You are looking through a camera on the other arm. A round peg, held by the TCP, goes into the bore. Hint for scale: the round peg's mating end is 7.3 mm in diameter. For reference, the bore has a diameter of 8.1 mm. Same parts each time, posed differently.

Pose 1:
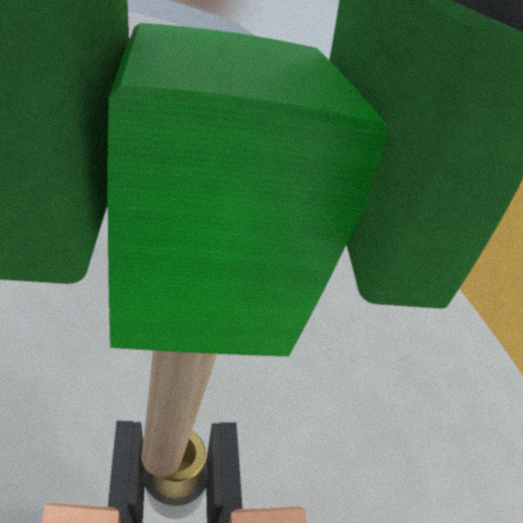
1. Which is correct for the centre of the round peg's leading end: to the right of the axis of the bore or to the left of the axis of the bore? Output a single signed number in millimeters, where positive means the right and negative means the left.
-2.8
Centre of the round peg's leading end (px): (161, 458)

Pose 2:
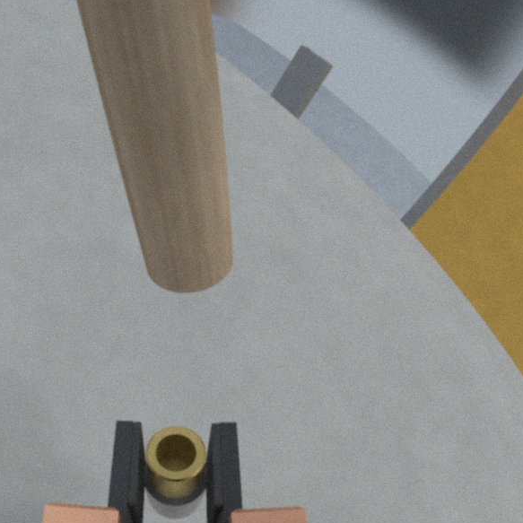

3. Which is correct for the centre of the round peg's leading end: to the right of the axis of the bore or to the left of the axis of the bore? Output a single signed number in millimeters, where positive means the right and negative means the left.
+0.9
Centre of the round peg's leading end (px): (189, 259)

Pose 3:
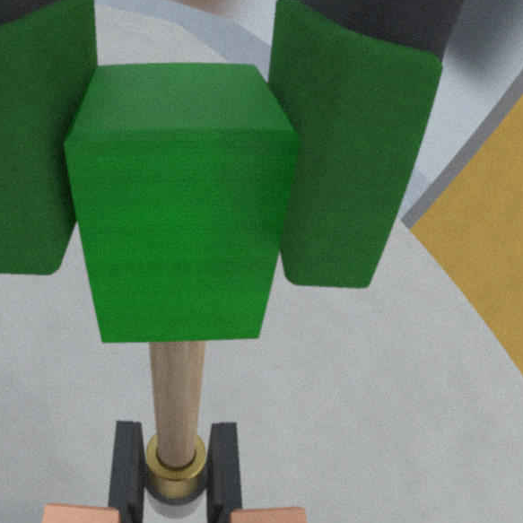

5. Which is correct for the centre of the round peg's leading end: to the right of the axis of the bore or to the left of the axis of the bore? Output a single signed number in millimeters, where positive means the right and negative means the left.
0.0
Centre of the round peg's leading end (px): (176, 449)
